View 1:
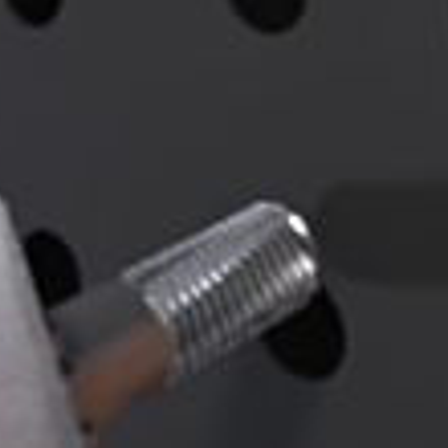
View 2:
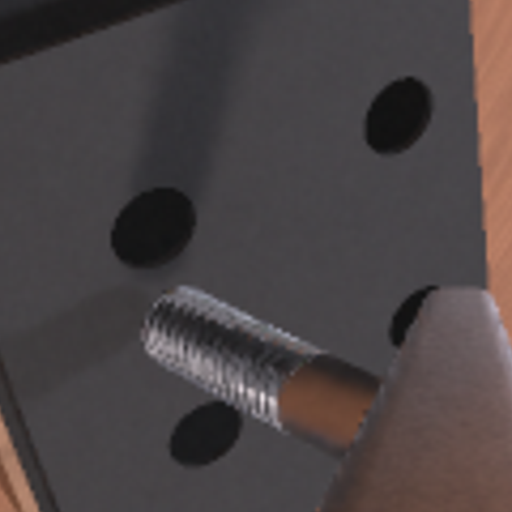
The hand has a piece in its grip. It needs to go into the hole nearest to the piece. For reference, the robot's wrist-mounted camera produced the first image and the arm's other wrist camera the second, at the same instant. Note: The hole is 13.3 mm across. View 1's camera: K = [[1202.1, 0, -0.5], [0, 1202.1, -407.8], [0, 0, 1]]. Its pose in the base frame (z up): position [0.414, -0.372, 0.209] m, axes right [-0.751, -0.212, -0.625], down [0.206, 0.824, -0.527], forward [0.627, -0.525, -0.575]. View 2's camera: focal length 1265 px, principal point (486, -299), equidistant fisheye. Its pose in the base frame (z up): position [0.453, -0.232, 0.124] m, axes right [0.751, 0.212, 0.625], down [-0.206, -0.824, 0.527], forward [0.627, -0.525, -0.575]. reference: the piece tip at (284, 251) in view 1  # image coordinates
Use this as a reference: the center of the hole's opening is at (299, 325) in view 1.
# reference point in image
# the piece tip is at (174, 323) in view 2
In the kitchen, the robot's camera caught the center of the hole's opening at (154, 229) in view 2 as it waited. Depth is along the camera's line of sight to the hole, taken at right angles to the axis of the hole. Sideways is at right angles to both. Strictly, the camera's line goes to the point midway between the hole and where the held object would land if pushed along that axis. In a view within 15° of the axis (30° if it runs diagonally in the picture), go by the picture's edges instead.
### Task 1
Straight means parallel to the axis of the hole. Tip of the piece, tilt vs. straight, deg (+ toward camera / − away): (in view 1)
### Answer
13°
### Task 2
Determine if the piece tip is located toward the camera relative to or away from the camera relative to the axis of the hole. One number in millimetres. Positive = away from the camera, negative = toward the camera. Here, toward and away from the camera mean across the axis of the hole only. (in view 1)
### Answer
-8
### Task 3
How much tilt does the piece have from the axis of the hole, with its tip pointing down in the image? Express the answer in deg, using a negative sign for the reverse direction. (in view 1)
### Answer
-1
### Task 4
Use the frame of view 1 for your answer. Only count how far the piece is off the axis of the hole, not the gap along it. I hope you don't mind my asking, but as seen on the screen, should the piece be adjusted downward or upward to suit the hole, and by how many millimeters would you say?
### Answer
Downward, 8 mm
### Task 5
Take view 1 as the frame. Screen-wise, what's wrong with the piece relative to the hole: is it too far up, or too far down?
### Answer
It's too far up on the screen.
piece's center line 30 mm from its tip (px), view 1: (114, 344)
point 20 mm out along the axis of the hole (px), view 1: (219, 373)
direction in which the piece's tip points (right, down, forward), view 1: [0.78, 0.00, 0.63]
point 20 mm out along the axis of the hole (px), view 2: (229, 303)
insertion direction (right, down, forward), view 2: [-0.66, -0.16, 0.74]
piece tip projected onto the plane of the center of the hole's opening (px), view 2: (148, 295)
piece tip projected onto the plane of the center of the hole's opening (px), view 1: (311, 238)
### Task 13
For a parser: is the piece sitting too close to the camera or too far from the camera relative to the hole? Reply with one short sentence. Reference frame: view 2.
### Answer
It is too far from the camera.
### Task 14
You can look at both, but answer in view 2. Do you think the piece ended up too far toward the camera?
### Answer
No
